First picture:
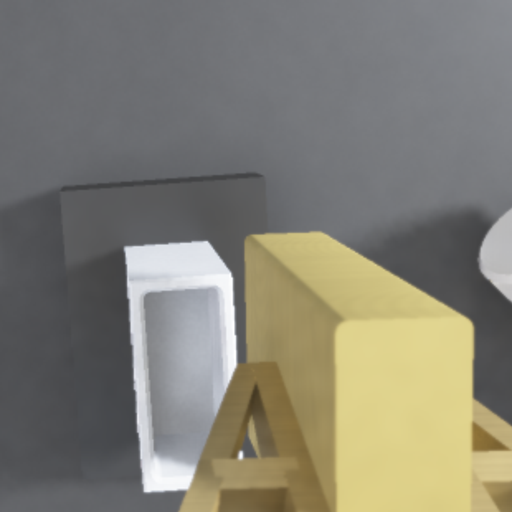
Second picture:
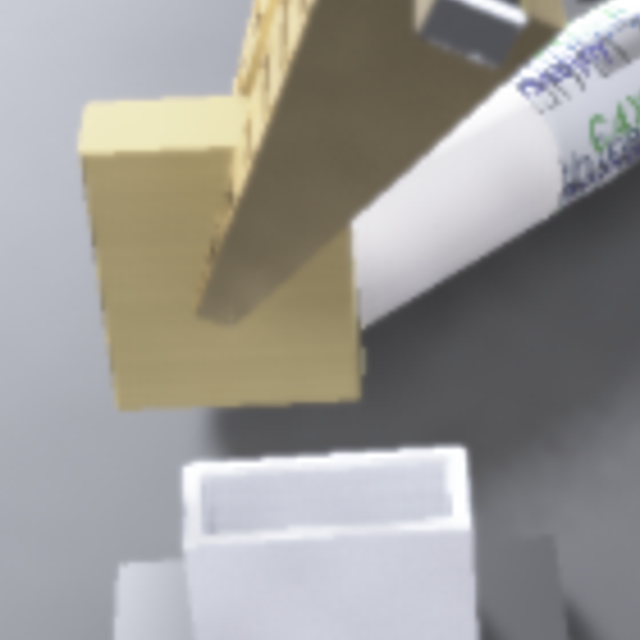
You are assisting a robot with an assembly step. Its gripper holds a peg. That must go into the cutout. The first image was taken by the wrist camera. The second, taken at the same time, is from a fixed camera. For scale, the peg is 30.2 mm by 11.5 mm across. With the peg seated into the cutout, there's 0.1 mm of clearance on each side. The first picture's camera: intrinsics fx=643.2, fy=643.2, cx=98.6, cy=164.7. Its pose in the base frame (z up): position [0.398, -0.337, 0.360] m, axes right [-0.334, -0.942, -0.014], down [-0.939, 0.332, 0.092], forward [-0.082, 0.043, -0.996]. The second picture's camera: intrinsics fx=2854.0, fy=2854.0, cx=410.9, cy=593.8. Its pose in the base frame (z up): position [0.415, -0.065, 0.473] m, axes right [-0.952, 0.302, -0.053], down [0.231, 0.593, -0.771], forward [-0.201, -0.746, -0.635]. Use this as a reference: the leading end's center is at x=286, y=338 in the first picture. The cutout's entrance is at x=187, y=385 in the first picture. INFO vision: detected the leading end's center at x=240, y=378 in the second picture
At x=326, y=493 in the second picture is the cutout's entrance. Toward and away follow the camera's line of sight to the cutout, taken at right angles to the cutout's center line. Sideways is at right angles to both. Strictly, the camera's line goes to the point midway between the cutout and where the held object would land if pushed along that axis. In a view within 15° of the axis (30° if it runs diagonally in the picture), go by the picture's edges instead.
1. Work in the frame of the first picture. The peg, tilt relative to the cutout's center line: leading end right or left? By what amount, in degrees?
0 degrees

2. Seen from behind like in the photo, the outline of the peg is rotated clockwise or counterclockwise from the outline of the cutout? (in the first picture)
clockwise

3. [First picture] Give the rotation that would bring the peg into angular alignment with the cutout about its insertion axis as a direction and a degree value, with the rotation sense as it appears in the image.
anticlockwise 2 deg

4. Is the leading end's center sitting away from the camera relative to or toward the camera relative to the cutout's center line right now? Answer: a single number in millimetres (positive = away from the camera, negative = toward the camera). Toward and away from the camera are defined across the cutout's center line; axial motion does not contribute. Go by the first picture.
-4

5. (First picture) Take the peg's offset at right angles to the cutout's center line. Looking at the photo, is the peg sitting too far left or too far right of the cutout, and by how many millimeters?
Too far right, 16 mm

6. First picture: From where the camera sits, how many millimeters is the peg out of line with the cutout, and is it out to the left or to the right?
16 mm, to the right

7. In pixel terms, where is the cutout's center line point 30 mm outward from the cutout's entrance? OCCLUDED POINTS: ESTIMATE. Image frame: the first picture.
x=220, y=503

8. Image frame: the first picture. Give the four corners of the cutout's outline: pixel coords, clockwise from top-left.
x=143, y=293, x=219, y=288, x=230, y=475, x=156, y=480

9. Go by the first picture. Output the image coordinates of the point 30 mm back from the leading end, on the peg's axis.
x=373, y=450

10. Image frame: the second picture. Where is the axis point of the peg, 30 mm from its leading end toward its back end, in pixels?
x=217, y=168

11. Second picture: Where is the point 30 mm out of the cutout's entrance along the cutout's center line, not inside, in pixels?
x=307, y=286

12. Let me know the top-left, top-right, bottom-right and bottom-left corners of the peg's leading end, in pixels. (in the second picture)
x=121, y=357, x=362, y=346, x=361, y=400, x=115, y=411

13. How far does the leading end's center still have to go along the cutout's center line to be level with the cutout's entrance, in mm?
8 mm

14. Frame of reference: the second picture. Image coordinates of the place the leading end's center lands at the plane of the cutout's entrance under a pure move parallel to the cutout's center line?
x=246, y=432

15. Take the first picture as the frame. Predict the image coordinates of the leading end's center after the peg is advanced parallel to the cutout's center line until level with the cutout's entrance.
x=272, y=319

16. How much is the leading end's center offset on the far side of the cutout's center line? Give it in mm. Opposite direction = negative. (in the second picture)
14

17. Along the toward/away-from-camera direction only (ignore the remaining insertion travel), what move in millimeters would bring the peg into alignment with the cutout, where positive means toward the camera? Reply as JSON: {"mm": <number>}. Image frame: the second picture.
{"mm": 14}
